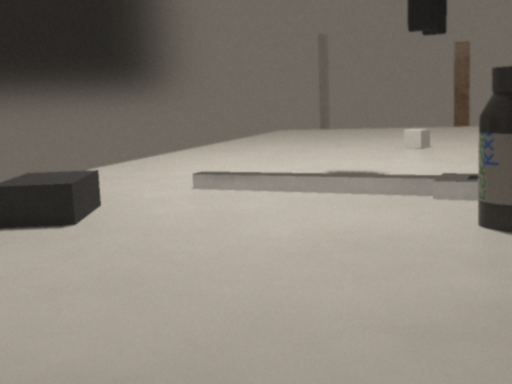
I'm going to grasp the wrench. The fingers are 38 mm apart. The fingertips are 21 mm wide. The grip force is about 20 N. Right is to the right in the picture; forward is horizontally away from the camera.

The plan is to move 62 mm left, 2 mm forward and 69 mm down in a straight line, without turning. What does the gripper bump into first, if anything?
Nothing
